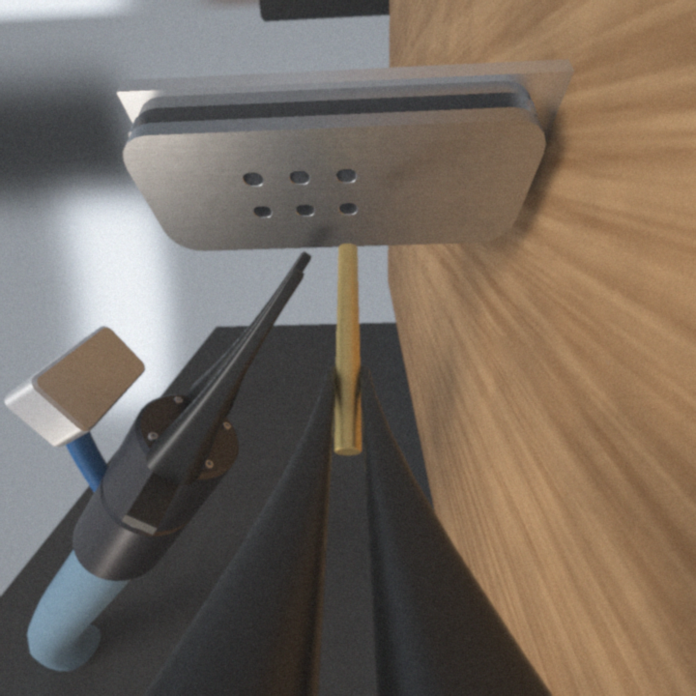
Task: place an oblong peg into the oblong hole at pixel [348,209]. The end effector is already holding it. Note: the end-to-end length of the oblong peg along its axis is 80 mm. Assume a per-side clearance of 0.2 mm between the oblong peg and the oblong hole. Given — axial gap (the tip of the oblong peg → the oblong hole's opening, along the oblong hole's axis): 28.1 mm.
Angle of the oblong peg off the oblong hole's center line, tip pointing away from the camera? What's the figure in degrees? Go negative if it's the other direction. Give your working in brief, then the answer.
Tip at [347, 248]
50 mm back along its center line: [347, 359]
If it were straight, that would be at [347, 366]
The difference has a component of 6.5 px closer to the camera
At about 1.42 px/mm, that's 6.5 / 1.42 = 4.6 mm
Its back end leans asin(4.6 / 50) = 5° that way, so its tip points farther from the camera
=> 5
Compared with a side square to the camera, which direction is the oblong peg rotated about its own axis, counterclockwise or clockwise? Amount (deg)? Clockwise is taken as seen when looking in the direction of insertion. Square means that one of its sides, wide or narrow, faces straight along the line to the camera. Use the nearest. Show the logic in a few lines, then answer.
Across its tip, its midline runs from [338, 248] to [357, 248]
Square to the camera, that would run from [338, 248] to [357, 248]
So it's rolled about 0°
=> 0 degrees
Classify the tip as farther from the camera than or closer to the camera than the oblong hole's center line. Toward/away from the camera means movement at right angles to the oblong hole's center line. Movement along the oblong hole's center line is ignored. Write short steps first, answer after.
Tip at [347, 248], oblong hole at [348, 209]
Gap along the axis ≈ 28.1 mm
Pushed straight in, it lands at [348, 197]
Its miss has a component of 11.6 px closer to the camera
Scale that way ≈ 1.88 px/mm
Offset = 11.6 / 1.88 = 6.2 mm
=> Closer
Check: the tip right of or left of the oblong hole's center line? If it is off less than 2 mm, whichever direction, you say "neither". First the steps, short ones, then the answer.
Tip at [347, 248], oblong hole at [348, 209]
Gap along the axis ≈ 28.1 mm
Pushed straight in, it lands at [348, 197]
Its miss has a component of 0.3 px left
Scale that way ≈ 2.37 px/mm
Offset = 0.3 / 2.37 = 0.1 mm
=> neither
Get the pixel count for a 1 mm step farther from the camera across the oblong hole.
1.8
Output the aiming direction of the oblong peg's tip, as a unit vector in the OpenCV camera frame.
[0.00, -0.83, 0.56]
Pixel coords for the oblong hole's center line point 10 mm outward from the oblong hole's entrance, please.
[348, 226]
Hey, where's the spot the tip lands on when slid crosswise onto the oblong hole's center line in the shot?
[348, 259]
